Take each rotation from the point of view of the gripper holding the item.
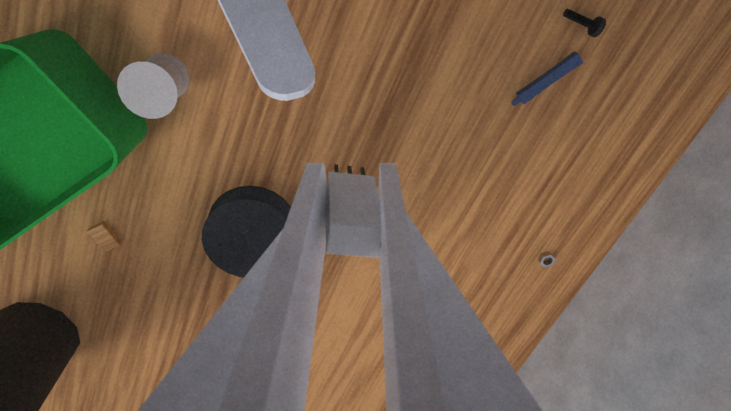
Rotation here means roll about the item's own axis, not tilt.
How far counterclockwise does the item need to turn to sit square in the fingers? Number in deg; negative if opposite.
9

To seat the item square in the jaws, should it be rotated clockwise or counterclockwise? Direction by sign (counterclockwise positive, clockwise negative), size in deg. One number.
9
